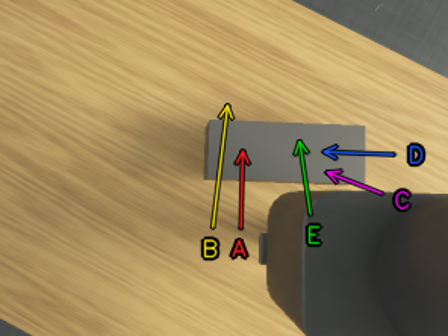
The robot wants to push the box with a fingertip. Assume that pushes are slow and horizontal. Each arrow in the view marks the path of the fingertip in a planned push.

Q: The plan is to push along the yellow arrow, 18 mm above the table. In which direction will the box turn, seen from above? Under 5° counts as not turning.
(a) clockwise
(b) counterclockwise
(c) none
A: a
